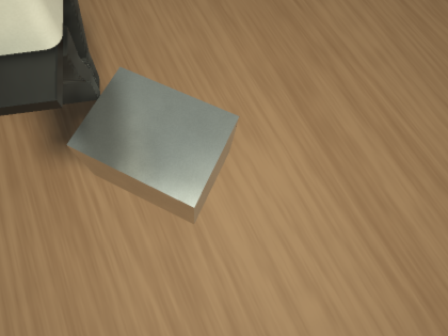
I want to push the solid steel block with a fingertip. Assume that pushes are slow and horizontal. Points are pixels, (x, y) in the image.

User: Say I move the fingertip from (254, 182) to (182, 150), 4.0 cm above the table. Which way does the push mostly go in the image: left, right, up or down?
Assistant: left

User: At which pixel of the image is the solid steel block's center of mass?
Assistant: (158, 148)

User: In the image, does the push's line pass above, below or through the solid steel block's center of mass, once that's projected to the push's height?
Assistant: Through it

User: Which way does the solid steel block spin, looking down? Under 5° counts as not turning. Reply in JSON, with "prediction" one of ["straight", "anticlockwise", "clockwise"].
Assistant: {"prediction": "straight"}
